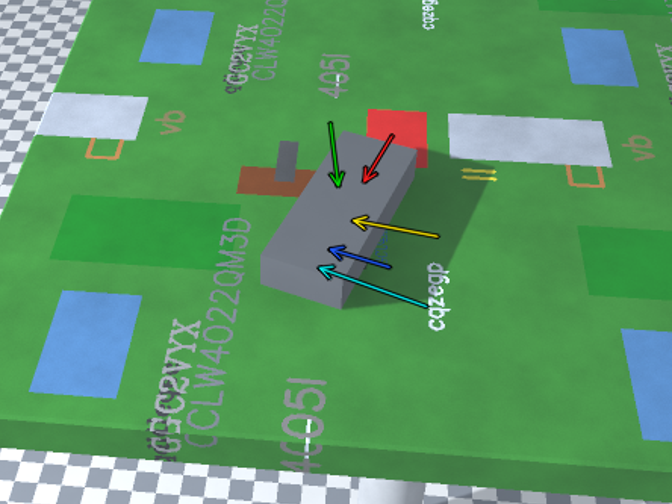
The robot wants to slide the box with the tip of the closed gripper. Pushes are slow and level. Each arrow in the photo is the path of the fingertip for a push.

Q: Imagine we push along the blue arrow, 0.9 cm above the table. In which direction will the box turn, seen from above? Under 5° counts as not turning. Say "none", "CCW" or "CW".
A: CW
